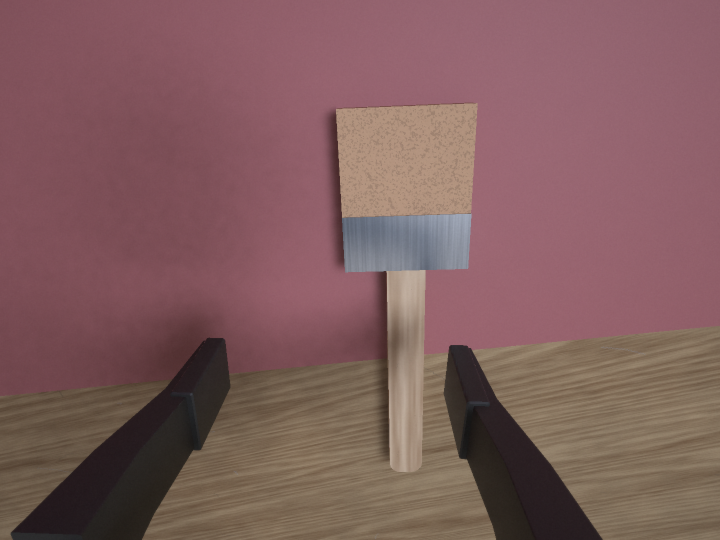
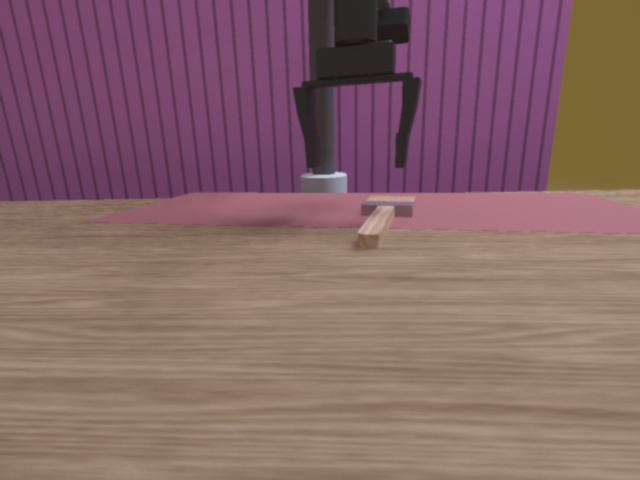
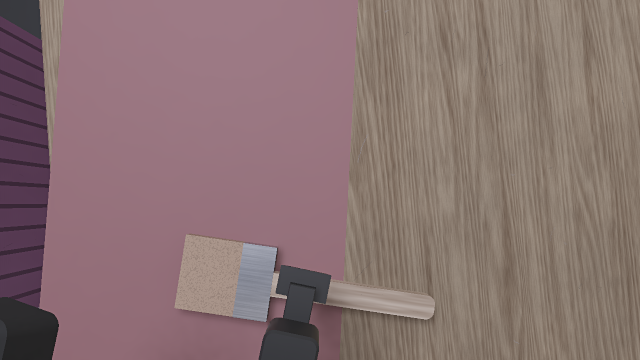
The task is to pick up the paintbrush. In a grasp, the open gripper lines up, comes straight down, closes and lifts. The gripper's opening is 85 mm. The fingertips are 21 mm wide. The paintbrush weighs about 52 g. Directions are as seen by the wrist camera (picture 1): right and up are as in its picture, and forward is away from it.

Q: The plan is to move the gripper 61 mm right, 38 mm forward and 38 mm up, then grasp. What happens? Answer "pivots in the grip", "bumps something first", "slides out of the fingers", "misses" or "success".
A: bumps something first
